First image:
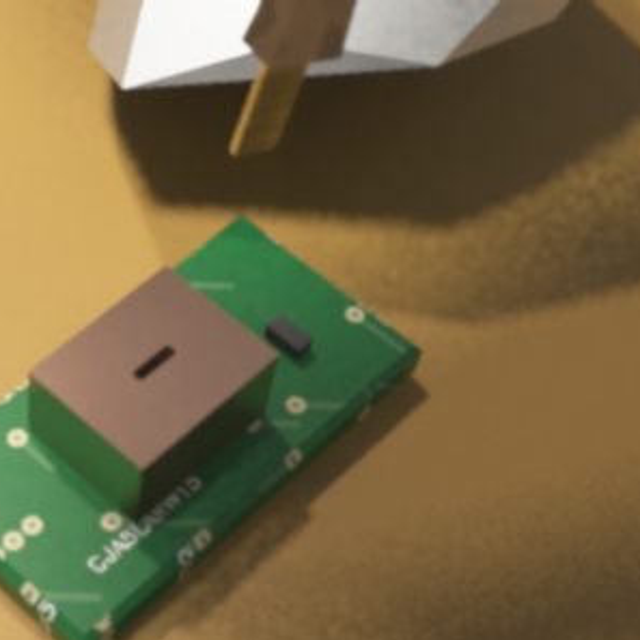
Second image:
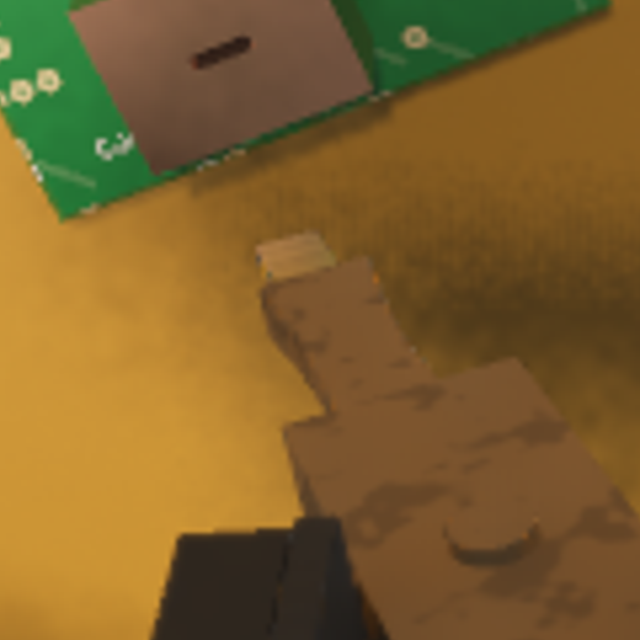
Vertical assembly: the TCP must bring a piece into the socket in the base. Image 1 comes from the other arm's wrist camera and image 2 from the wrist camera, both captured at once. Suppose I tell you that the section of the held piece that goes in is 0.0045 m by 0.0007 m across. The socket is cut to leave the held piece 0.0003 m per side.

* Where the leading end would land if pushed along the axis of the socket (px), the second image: [296, 69]
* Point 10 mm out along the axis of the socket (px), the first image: [161, 296]

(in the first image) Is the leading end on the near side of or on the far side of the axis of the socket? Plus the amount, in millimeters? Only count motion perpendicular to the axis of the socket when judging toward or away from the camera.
Far side, 1.7 mm

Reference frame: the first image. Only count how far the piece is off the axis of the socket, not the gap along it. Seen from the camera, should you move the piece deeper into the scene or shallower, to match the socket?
Shallower
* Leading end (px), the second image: [286, 242]

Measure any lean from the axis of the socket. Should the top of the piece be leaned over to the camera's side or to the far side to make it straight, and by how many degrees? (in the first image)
To the camera's side, 12 degrees.

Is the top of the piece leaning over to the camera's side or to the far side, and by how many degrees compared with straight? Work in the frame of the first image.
To the far side, 12 degrees.
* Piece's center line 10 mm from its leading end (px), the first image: [294, 39]
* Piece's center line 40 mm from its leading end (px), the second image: [468, 544]

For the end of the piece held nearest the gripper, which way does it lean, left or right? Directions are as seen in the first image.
right
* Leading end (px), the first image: [252, 150]

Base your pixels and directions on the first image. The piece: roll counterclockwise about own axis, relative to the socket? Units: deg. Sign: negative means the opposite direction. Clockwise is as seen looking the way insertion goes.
-14

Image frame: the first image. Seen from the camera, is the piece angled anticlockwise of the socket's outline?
No
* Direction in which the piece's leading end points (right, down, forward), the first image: [-0.23, 0.63, 0.74]
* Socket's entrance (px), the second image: [220, 53]
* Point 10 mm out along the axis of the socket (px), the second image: [213, 109]
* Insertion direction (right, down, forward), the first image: [-0.02, 0.50, 0.87]
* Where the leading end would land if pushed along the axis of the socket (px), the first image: [215, 356]
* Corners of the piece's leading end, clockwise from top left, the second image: [256, 246], [314, 230], [316, 239], [258, 254]
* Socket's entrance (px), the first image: [154, 362]
